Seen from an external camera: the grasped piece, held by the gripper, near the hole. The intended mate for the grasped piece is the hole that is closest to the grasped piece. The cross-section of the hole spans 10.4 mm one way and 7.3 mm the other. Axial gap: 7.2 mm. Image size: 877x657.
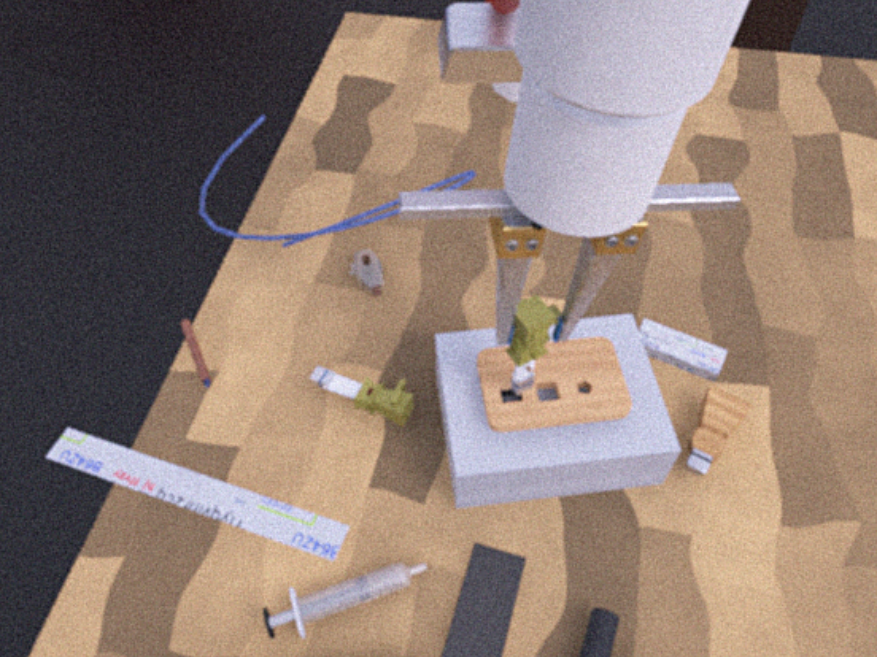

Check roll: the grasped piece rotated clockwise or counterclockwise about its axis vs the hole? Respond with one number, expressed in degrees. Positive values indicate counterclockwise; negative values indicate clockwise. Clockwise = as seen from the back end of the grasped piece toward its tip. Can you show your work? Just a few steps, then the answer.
Across its tip, its midline runs from (514, 391) to (528, 383)
Matched to the hole, that would run from (512, 388) to (530, 386)
So it's rolled about 23° counterclockwise
Answer: +23
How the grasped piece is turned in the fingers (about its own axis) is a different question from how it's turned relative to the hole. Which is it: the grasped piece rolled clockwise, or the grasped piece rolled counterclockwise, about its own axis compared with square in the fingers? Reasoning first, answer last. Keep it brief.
Across its tip, its midline runs from (514, 391) to (528, 383)
Square in the fingers, that would run from (512, 388) to (530, 386)
So it's rolled about 23° counterclockwise
Answer: counterclockwise
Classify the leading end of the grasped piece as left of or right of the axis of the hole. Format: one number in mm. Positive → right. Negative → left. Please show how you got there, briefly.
Tip at (521, 387), hole at (511, 395)
Gap along the axis ≈ 7.2 mm
Pushed straight in, it lands at (520, 394)
Its miss has a component of 8.7 px right
Scale that way ≈ 1.85 px/mm
Offset = 8.7 / 1.85 = 4.7 mm
Answer: +4.7
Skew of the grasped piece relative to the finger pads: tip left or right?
right
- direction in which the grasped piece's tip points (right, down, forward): [0.01, 0.59, 0.81]
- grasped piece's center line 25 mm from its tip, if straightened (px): (525, 360)
